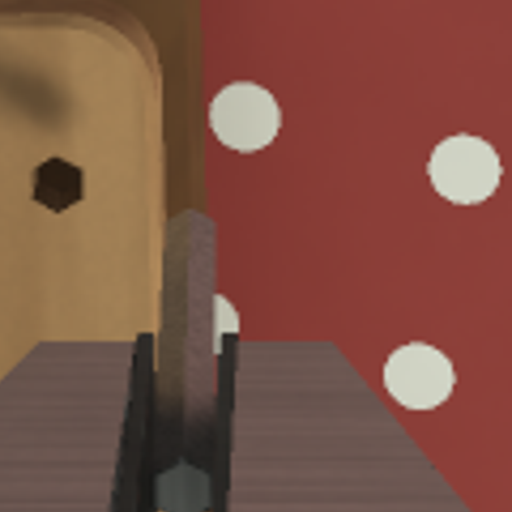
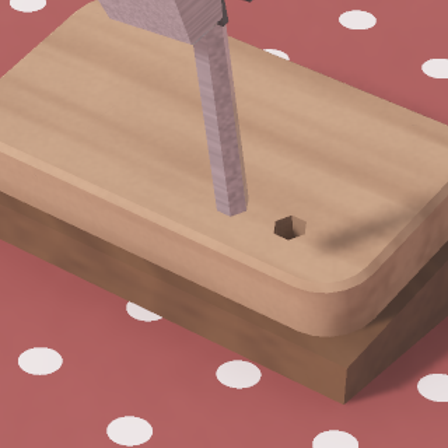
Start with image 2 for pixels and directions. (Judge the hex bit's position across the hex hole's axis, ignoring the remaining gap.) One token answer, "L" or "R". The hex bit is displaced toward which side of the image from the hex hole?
L

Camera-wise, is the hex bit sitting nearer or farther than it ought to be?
nearer

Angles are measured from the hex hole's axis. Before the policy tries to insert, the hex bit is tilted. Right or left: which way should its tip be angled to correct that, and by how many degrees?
Left, 2 degrees

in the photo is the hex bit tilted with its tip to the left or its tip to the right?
right

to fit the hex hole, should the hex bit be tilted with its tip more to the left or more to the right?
left
